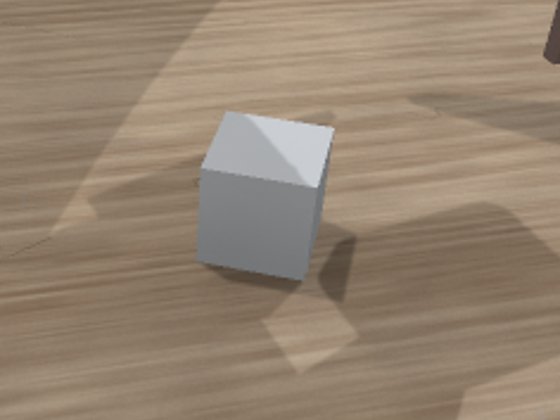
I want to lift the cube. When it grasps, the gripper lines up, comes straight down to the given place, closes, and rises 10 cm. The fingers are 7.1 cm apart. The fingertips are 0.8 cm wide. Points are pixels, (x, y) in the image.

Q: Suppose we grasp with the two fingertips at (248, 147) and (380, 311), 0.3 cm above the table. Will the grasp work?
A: No.
